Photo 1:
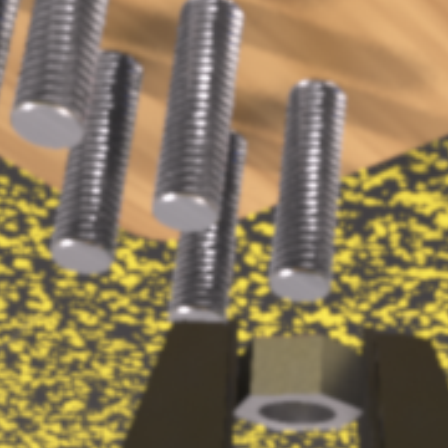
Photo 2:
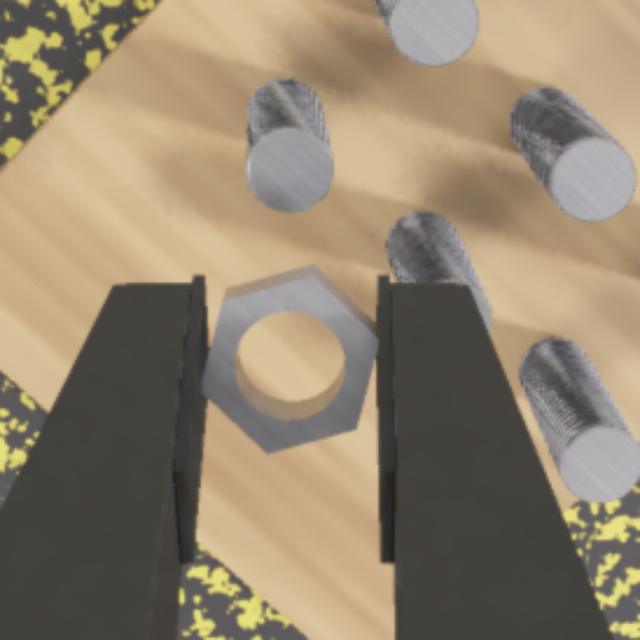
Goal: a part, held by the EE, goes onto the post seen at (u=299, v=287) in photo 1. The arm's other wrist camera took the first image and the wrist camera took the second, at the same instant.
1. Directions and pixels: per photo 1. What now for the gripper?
Swing the part's back end 2° left and 6° closer to the camera, pivoting on its leading end. Shift the part 0.7 mm left and 11.8 mm farther from the camera. Then slide it straight on.
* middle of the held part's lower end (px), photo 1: (299, 355)
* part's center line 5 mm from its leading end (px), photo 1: (297, 397)
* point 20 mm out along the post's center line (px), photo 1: (286, 436)
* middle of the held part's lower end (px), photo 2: (292, 349)
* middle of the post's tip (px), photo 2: (290, 171)
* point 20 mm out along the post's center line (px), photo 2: (295, 223)
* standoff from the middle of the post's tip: 14.9 mm
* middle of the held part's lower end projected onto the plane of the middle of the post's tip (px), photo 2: (288, 300)
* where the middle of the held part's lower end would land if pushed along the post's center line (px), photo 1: (310, 239)
